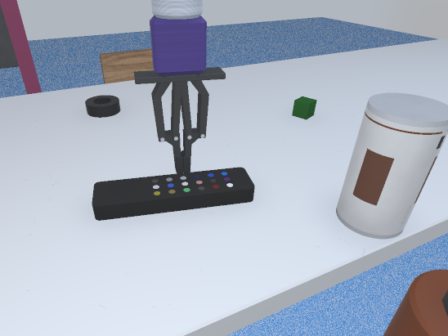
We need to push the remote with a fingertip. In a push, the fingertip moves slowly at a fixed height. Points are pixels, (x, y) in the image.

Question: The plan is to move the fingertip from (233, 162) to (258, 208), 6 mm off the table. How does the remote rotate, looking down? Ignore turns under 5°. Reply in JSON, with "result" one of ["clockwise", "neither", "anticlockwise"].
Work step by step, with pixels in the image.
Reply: In the image, it goes mostly down.
The center of mass is at (174, 191).
The push's line passes right of the center of mass.
Pushing down, right of the center of mass, turns it clockwise.
Answer: {"result": "clockwise"}
